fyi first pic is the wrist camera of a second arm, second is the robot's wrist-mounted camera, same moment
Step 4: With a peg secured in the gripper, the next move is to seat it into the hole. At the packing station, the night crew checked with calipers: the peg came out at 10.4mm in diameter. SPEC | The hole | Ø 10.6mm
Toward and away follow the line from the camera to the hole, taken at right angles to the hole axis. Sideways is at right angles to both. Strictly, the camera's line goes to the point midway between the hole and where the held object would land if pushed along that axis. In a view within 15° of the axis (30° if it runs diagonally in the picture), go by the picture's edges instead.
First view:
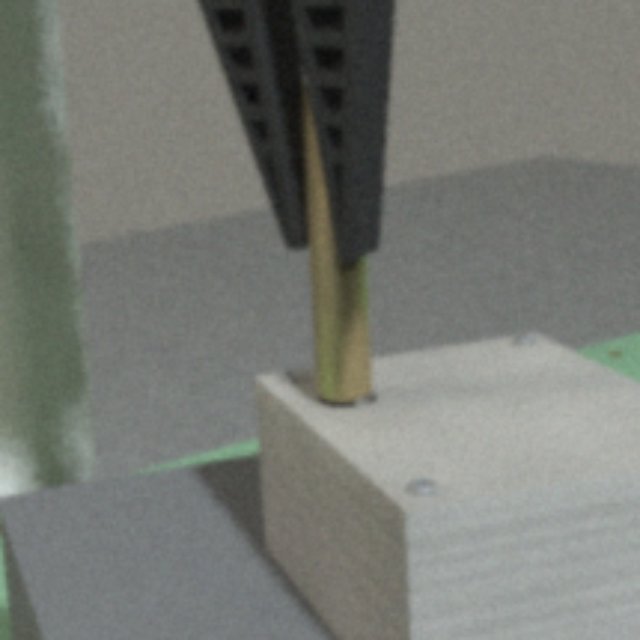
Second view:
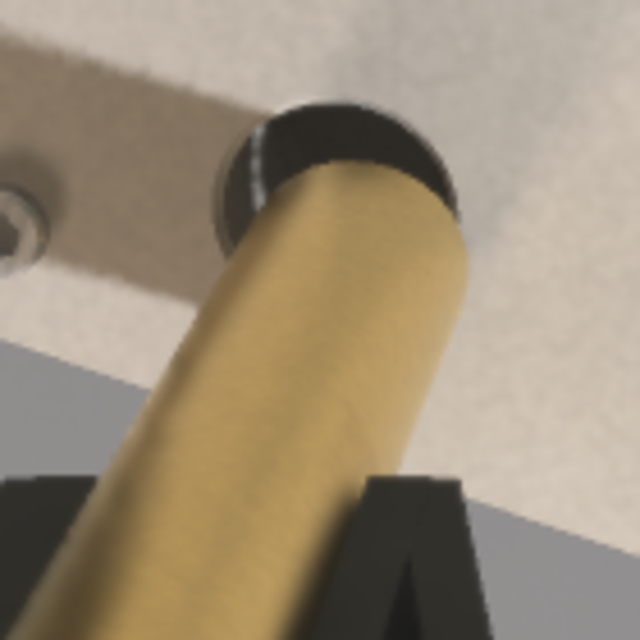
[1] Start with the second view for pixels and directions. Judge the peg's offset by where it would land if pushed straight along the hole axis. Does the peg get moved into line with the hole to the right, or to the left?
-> left
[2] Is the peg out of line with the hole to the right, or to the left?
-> right
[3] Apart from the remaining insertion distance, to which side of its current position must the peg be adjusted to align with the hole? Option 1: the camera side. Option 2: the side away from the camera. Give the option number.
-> 1
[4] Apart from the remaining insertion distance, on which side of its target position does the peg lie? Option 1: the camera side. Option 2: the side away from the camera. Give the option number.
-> 2
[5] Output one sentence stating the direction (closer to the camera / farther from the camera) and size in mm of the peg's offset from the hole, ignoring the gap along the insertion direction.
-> The peg is 0.9 mm farther from the camera.
